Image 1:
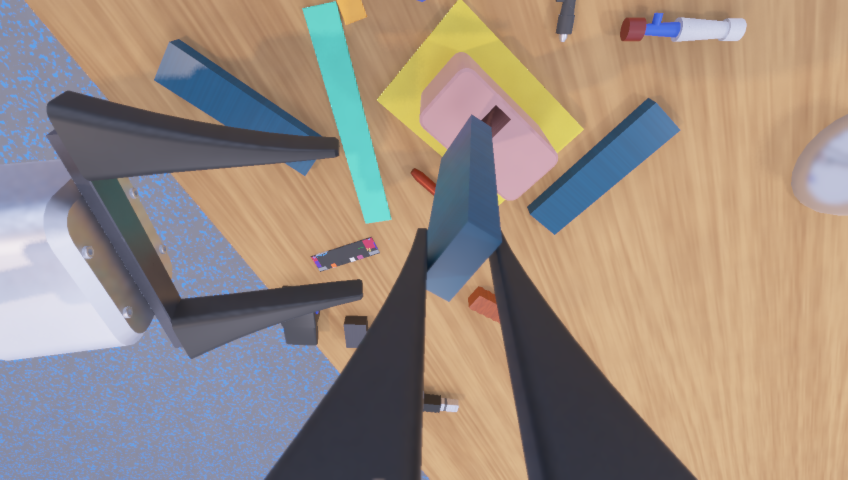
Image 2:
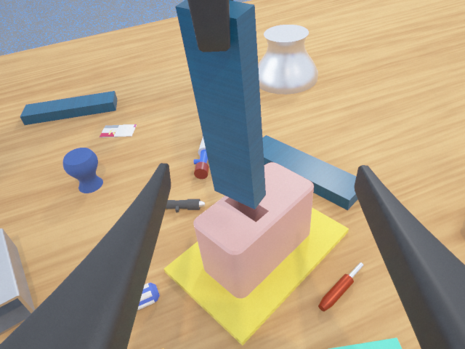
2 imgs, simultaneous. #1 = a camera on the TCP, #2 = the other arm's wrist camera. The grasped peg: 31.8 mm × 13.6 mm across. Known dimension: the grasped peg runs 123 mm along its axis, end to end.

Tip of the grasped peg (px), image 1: x=465, y=143
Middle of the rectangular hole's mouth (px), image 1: x=485, y=130
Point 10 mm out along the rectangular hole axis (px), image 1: x=486, y=136
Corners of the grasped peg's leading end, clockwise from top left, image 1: x=471, y=114, x=491, y=127, x=459, y=170, x=441, y=158
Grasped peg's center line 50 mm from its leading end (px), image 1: x=463, y=178
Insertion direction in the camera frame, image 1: [0.01, -0.54, 0.84]
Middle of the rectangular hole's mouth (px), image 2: x=246, y=205
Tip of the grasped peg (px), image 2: x=239, y=192
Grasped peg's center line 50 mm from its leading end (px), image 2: x=232, y=135
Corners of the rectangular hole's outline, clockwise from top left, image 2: x=224, y=201, x=237, y=190, x=269, y=211, x=256, y=222
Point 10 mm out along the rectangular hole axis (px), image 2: x=245, y=196
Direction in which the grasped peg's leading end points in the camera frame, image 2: [0.10, 0.68, 0.73]
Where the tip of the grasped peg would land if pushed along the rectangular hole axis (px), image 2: x=242, y=221
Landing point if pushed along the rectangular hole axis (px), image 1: x=462, y=127
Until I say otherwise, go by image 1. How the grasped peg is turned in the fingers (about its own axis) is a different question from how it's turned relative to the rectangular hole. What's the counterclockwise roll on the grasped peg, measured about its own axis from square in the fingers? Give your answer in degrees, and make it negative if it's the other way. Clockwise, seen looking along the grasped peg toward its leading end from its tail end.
-31
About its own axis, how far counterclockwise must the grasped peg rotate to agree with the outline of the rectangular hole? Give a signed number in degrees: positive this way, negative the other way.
-10
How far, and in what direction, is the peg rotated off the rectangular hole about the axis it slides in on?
10 degrees counterclockwise
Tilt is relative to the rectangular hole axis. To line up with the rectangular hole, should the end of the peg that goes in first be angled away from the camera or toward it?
toward
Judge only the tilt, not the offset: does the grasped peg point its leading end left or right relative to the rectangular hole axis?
Right
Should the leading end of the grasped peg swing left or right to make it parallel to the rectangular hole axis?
Left
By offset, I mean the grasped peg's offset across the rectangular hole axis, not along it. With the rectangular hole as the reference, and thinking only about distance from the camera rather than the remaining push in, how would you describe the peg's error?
Closer to the camera than the target
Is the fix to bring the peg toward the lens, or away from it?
Away from the lens, 6 mm.
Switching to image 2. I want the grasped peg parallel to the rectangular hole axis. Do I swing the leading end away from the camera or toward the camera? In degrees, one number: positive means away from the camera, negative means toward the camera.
-5
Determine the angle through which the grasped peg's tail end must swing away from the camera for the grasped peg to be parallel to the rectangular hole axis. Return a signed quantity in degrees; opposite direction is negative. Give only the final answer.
+5
